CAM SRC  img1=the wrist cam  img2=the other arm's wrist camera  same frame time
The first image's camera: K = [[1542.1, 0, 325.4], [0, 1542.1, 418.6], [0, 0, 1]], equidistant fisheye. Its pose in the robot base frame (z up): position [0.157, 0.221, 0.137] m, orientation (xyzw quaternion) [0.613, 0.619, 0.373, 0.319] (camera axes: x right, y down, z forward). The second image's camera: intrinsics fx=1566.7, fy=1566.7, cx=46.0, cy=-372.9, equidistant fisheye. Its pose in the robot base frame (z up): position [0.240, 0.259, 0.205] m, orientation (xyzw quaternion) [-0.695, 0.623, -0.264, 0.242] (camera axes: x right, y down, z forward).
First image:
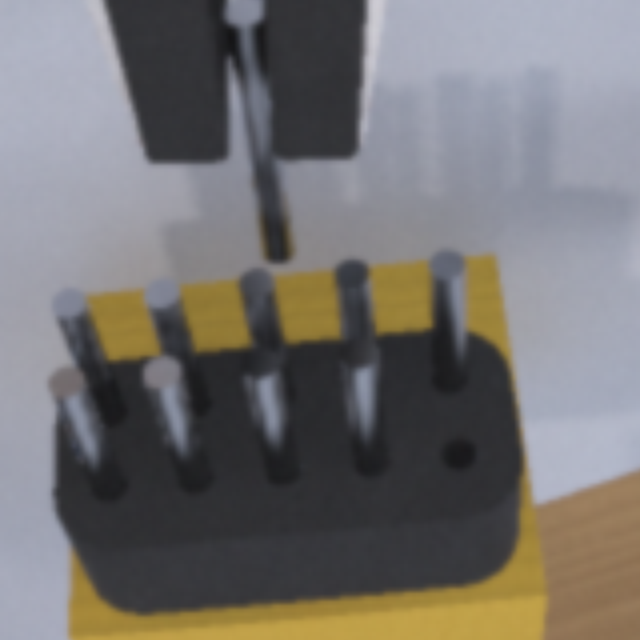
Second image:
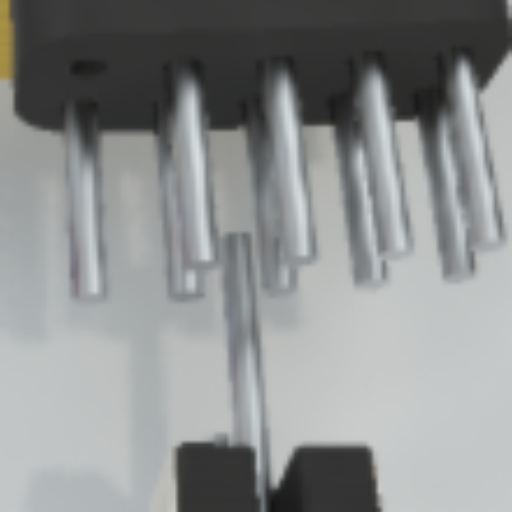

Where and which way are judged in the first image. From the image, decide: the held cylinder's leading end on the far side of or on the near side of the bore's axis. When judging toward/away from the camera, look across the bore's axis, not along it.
far side
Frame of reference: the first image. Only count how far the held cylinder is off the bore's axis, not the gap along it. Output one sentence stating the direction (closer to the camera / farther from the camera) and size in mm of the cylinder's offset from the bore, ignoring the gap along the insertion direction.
The cylinder is 24.1 mm farther from the camera.
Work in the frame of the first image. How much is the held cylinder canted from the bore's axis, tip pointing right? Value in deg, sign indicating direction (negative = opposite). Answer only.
-1
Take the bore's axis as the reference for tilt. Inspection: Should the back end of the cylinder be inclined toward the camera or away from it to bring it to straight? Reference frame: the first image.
The back end should be inclined 2° away from the camera.
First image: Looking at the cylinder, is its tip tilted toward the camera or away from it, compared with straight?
away
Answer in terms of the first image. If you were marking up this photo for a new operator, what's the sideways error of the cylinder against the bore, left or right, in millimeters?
Left, 19.5 mm
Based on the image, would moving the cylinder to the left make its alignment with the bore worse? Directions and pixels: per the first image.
Yes
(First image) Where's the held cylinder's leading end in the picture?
(278, 251)
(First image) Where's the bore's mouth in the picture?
(459, 454)
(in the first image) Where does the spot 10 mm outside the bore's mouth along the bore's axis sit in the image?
(458, 411)
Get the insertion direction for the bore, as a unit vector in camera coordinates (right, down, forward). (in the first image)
[0.08, 0.51, 0.85]
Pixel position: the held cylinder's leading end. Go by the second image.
(235, 238)
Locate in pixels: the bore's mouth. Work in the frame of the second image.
(87, 68)
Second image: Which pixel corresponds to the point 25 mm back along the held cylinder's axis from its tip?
(250, 429)
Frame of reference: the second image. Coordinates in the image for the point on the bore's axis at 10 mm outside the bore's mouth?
(92, 149)
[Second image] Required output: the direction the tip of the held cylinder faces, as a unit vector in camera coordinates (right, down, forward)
[-0.02, -0.73, 0.69]
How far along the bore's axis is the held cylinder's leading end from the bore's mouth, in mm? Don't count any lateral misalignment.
12.8 mm
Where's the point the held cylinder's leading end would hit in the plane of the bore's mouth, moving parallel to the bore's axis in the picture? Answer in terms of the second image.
(225, 144)
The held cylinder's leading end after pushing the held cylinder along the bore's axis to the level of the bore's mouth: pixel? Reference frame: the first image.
(288, 310)
